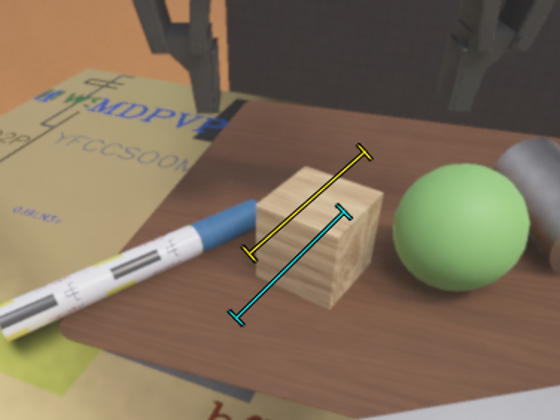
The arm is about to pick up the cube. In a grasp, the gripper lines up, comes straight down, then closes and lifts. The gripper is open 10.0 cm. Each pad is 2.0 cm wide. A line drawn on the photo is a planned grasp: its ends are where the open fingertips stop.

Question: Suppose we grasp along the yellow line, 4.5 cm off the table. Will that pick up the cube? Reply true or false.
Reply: false
